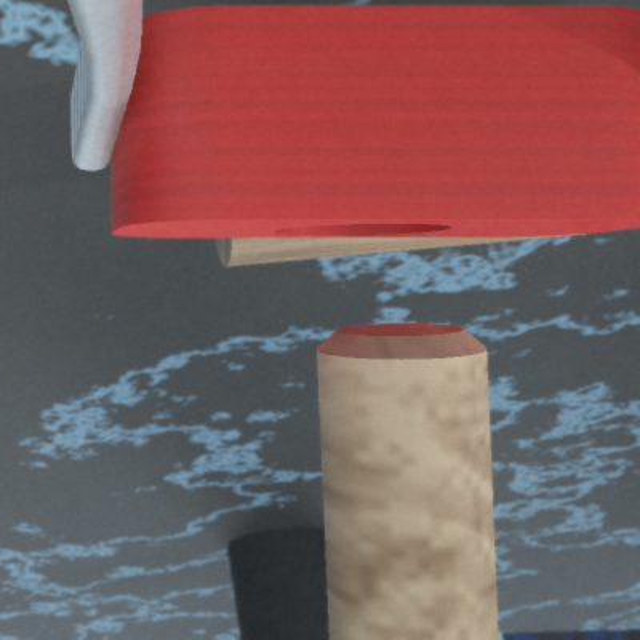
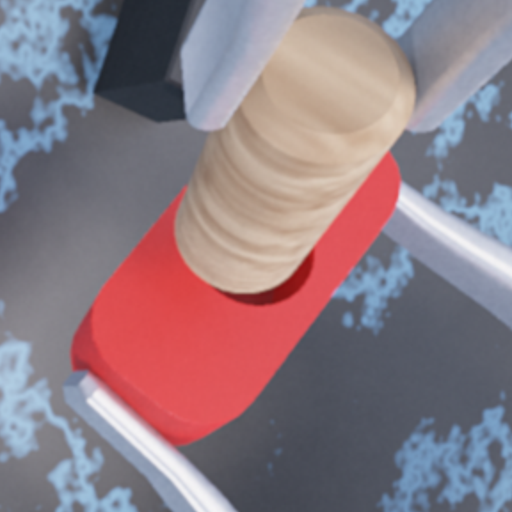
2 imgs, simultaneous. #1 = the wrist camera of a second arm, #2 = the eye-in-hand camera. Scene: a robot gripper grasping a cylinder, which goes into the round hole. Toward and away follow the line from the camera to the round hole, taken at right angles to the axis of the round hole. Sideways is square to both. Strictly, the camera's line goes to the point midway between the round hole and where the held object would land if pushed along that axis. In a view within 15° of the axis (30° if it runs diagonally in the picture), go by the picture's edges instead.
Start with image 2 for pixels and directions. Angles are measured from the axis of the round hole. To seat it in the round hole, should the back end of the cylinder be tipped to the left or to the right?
right
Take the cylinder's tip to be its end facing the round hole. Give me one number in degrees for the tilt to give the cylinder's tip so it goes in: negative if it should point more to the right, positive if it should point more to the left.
+5.2°
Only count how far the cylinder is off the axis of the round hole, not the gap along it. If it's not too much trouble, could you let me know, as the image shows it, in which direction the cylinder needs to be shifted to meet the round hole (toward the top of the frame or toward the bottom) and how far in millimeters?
Toward the top of the frame, 2 mm
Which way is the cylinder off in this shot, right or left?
It's off to the left.
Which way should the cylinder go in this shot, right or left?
It should go right.
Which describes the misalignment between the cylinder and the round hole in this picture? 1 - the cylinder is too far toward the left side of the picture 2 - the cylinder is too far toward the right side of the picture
1
